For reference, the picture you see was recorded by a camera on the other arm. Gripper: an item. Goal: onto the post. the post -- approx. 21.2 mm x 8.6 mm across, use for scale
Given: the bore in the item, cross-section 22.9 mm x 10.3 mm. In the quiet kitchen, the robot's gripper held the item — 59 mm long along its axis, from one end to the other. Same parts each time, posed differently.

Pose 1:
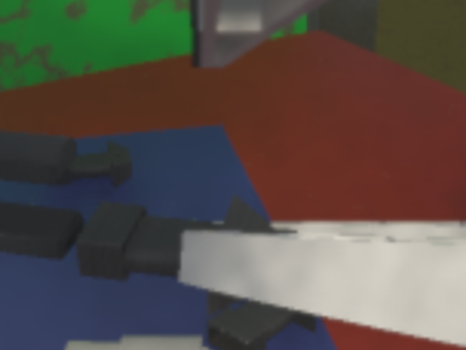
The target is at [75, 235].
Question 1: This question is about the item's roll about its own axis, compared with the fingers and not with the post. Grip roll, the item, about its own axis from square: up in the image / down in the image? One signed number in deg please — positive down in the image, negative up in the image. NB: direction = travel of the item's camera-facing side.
26.7

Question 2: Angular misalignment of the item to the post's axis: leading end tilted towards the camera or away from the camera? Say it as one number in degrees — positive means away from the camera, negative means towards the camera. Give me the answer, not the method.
-0.4

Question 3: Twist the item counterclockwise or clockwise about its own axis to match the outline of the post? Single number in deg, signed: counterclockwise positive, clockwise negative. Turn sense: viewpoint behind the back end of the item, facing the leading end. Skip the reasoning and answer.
0.0

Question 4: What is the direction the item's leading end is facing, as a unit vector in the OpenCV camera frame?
[-0.98, -0.08, 0.20]

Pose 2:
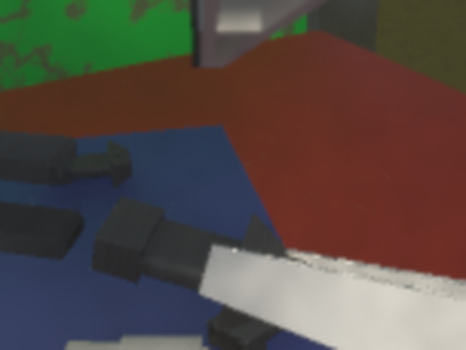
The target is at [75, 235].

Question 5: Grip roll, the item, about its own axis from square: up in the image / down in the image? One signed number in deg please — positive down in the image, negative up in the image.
30.7

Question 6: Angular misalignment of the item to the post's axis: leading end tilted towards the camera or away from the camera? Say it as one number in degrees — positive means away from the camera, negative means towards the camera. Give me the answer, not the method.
-6.3

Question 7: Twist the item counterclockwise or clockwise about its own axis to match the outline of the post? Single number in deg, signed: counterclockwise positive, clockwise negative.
-1.0

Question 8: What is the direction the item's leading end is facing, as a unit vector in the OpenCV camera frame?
[-0.96, -0.27, 0.12]

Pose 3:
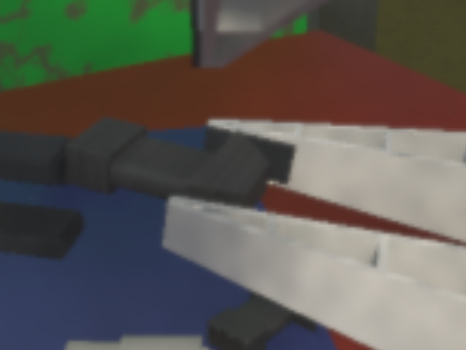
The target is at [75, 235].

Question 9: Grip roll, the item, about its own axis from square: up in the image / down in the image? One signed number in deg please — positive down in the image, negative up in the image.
-4.5

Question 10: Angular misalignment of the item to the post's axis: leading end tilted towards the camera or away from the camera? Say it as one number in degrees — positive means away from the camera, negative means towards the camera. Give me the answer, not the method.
5.3

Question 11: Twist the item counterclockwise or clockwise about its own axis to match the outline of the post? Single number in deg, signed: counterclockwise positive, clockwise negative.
2.0

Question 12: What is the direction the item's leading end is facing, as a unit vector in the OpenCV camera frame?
[-0.92, -0.23, 0.30]
